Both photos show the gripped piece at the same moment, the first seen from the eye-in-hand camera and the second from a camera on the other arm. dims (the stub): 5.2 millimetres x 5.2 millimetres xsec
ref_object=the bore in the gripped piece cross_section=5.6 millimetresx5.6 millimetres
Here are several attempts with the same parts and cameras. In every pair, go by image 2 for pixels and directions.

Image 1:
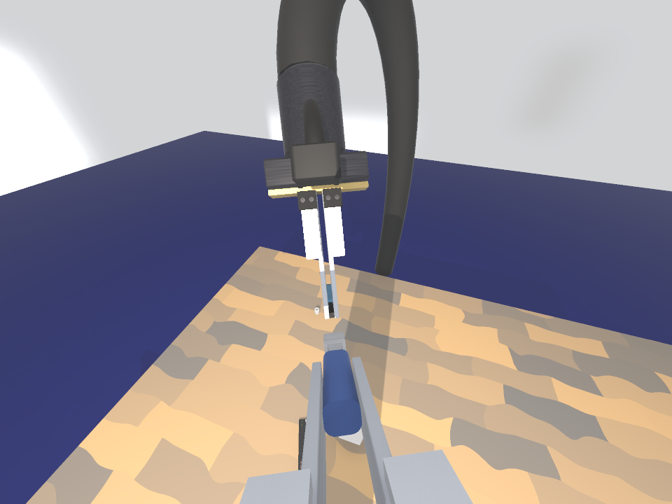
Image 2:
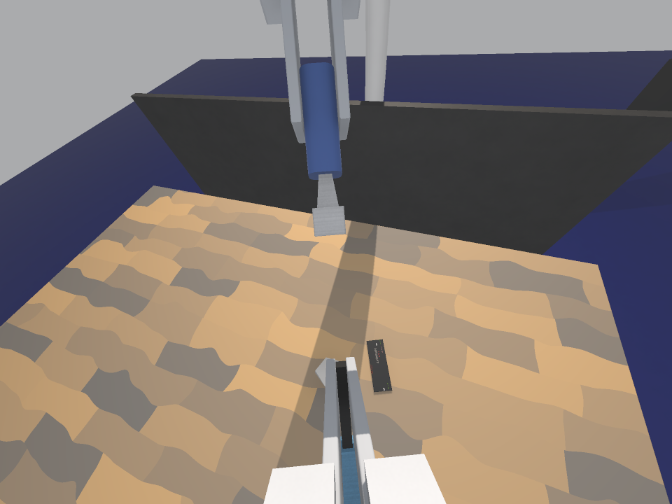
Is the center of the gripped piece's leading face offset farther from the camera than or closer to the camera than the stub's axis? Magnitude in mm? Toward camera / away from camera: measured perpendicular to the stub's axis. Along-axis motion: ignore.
0.0 mm

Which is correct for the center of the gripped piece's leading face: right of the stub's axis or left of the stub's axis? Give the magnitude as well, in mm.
0.0 mm

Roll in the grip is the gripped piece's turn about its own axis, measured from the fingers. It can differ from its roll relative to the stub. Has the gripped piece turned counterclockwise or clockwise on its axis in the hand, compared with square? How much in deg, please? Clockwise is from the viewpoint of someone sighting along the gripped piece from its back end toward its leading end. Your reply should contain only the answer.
0 degrees

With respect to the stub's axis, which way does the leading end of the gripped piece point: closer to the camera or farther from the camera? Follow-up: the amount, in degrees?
0 degrees
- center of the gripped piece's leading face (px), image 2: [330, 235]
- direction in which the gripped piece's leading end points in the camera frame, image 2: [0.08, 0.99, 0.08]
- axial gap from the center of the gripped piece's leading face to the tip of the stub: 63.5 mm

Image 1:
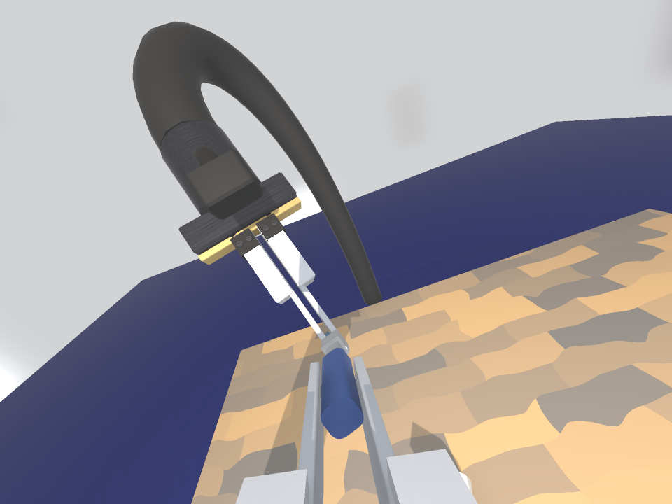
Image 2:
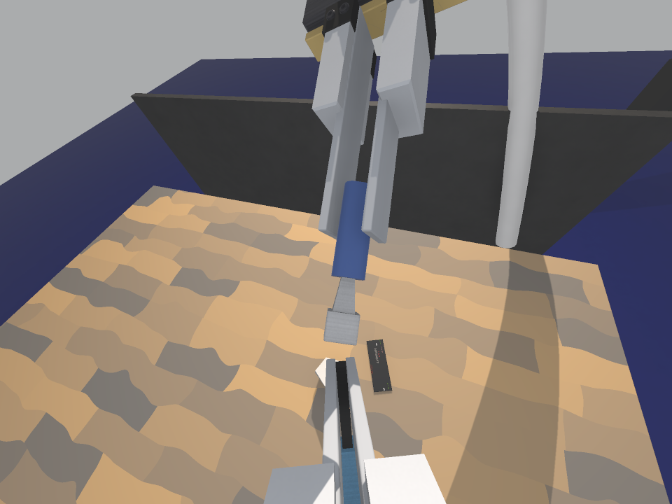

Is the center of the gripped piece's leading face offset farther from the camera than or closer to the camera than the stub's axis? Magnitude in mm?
closer, 9.7 mm

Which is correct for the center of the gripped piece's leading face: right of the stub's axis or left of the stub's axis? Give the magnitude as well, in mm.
right, 0.2 mm

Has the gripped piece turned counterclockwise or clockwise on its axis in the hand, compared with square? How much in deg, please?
counterclockwise, 30 degrees

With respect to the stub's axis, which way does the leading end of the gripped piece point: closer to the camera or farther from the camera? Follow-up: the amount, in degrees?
closer, 13 degrees
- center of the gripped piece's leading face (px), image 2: [339, 339]
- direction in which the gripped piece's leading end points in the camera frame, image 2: [-0.14, 0.98, -0.14]
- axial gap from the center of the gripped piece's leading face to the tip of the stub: 17.1 mm

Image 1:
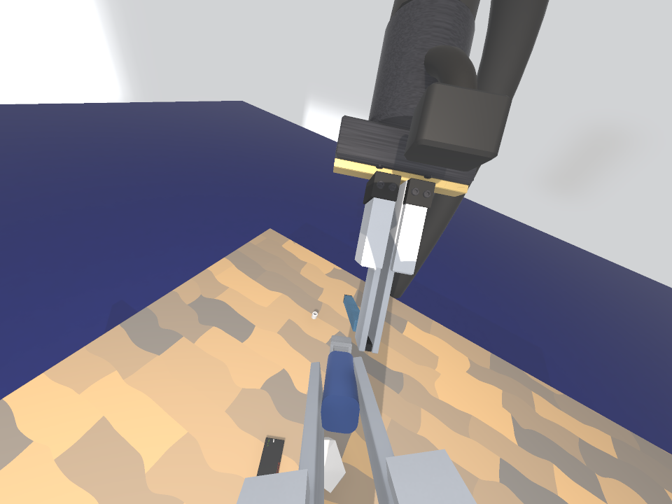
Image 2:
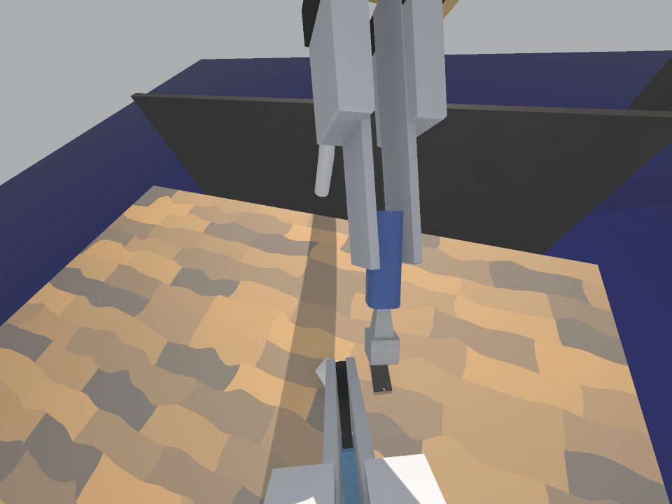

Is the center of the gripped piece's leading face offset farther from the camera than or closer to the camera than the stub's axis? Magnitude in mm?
farther, 3.5 mm

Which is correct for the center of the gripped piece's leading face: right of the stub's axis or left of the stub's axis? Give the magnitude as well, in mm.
right, 20.1 mm

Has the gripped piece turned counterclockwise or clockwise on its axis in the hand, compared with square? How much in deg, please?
clockwise, 13 degrees

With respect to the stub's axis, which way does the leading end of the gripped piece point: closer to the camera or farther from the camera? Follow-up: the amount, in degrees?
farther, 2 degrees
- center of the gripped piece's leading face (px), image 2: [380, 356]
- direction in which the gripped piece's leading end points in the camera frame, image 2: [0.00, 0.99, 0.12]
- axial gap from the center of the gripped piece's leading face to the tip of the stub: 1.0 mm

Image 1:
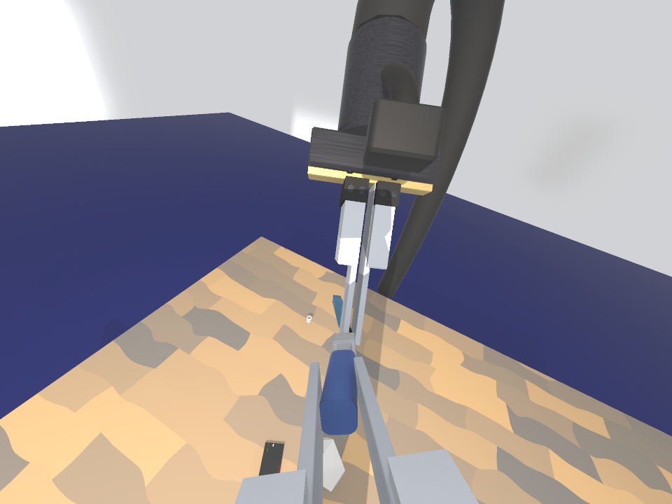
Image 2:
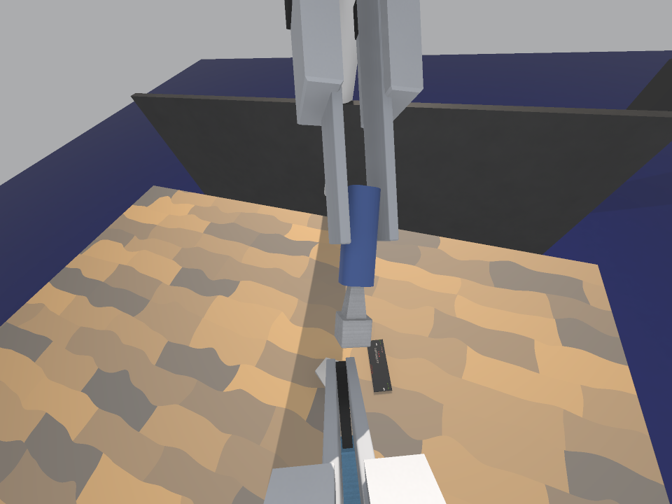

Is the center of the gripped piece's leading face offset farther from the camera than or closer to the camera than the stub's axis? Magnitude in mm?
closer, 2.8 mm

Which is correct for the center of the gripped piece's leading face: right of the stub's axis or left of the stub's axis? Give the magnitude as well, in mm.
right, 6.1 mm

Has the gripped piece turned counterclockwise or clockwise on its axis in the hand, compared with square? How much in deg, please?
0 degrees

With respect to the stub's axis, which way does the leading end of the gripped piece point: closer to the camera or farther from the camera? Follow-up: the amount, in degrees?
closer, 2 degrees
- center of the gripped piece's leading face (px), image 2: [351, 341]
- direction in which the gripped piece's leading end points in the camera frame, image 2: [-0.07, 1.00, 0.04]
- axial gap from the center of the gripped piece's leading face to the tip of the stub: 12.6 mm
